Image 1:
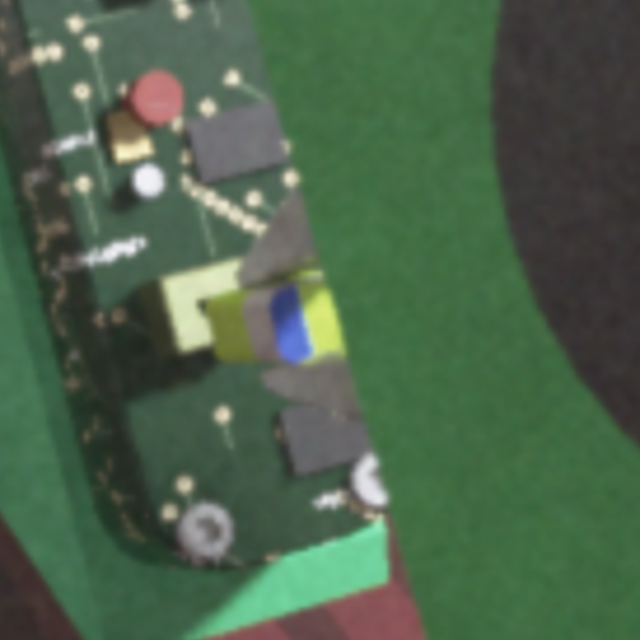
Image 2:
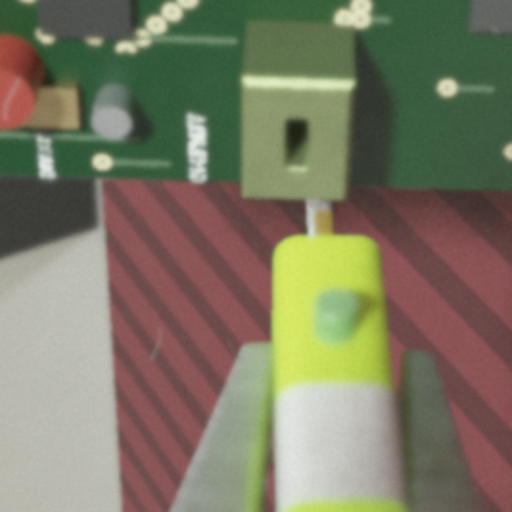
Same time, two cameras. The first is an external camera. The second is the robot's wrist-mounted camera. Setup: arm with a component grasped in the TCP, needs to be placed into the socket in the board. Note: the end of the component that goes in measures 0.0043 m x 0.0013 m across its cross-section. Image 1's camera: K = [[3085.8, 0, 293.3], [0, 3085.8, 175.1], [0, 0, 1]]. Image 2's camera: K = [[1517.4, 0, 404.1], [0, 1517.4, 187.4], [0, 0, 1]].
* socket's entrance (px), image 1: [218, 303]
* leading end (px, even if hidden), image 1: [243, 317]
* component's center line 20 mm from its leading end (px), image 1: [300, 314]
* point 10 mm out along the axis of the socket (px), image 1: [246, 296]
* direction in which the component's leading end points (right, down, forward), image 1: [-0.30, 0.06, 0.95]
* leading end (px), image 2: [322, 230]
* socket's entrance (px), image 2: [296, 144]
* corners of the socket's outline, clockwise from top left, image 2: [285, 118], [309, 119], [307, 169], [284, 168]
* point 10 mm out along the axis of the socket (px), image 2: [293, 223]
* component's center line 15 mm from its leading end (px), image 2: [330, 377]
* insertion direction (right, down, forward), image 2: [-0.04, -0.60, 0.80]
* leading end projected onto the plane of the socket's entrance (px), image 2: [323, 153]
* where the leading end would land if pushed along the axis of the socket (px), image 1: [216, 323]
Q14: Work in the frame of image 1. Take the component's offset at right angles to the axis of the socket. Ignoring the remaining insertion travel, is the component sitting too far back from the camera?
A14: No.
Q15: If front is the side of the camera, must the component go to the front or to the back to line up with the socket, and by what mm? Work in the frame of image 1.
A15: To the back, 1 mm.
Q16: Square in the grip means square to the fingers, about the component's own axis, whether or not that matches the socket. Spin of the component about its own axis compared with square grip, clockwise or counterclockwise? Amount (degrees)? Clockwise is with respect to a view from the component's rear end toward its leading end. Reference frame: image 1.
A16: 0°
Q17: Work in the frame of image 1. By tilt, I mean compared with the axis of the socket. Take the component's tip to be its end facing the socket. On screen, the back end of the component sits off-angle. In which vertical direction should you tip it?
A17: Up
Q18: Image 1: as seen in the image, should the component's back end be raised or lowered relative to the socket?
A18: it should be raised.
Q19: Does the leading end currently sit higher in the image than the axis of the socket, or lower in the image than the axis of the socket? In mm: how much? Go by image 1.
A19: 2 mm lower
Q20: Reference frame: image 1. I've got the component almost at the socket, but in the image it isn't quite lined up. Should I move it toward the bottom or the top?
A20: top
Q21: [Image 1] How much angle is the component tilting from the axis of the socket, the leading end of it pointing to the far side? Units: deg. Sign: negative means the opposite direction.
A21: 2
